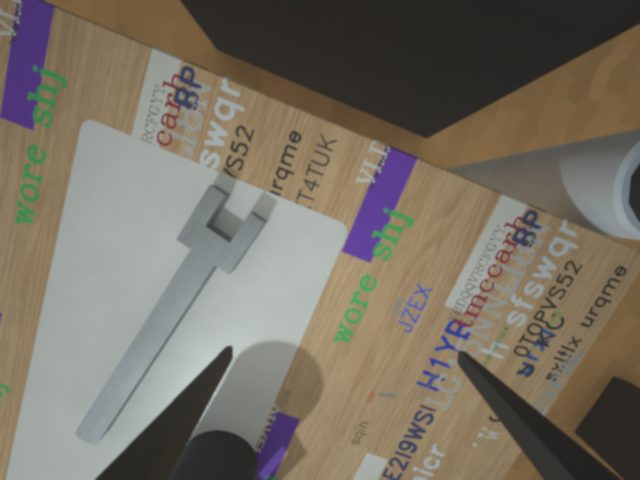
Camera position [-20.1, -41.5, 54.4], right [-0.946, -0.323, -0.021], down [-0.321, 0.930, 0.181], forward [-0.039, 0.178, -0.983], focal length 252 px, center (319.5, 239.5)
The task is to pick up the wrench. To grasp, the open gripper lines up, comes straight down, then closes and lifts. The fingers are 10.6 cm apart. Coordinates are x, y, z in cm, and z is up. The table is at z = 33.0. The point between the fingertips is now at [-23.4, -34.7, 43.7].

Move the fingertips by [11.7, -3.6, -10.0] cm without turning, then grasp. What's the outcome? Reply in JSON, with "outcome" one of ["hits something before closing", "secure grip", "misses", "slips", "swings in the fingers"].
{"outcome": "swings in the fingers"}

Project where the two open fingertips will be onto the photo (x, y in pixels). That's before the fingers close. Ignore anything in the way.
[151, 195] and [280, 196]

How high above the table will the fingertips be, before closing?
0.7 cm

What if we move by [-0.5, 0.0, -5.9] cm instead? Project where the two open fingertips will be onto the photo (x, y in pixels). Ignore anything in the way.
[269, 302] and [420, 305]

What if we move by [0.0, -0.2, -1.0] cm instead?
[241, 335] and [449, 339]

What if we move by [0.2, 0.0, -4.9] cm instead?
[256, 304] and [417, 307]

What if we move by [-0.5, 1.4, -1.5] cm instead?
[245, 358] and [442, 363]

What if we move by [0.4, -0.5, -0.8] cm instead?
[232, 330] and [445, 335]

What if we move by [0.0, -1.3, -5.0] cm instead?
[265, 288] and [426, 291]

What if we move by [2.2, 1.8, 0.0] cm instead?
[179, 370] and [399, 375]

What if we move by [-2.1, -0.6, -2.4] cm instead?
[285, 327] and [474, 331]
